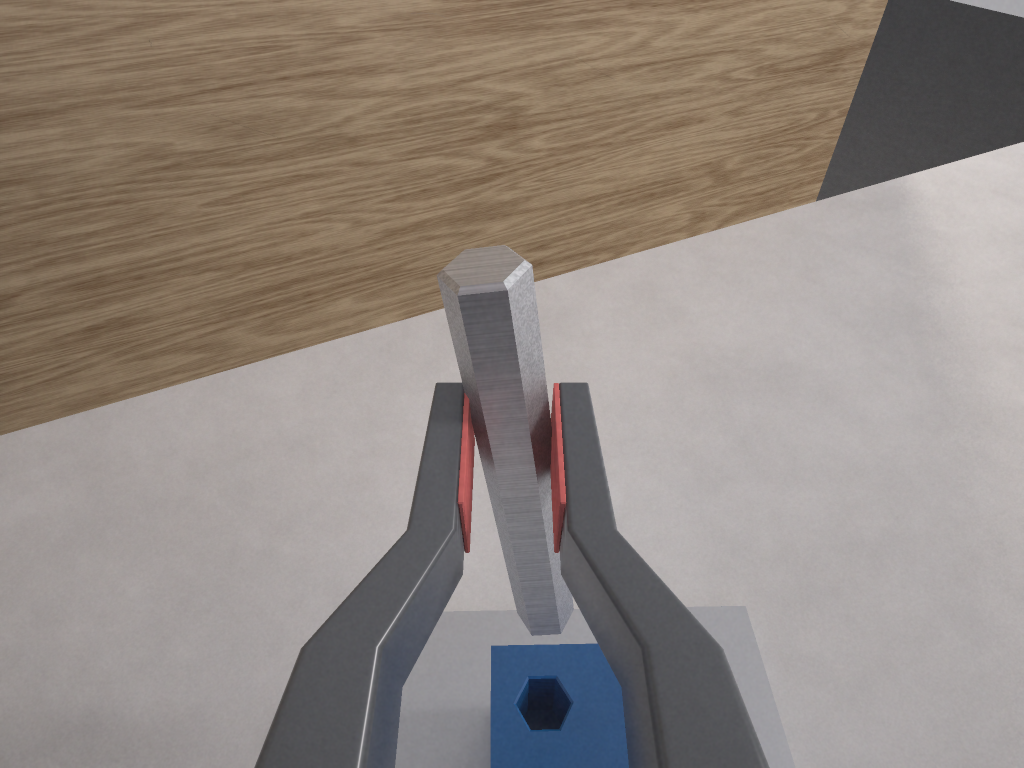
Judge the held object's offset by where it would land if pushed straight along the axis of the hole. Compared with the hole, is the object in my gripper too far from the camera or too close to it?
It's too far from the camera.
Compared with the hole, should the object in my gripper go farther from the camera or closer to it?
It should go closer to the camera.
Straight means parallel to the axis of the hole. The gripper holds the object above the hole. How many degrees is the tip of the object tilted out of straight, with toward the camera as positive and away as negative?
+2°
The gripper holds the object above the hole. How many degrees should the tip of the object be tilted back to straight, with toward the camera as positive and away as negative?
-2°
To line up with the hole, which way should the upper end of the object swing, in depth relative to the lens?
Toward the lens
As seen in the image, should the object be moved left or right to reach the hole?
Right
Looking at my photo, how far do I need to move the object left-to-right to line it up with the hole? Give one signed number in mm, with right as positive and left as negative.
+1.3 mm
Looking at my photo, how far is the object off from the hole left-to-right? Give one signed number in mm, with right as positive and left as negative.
-1.3 mm
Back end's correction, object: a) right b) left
a
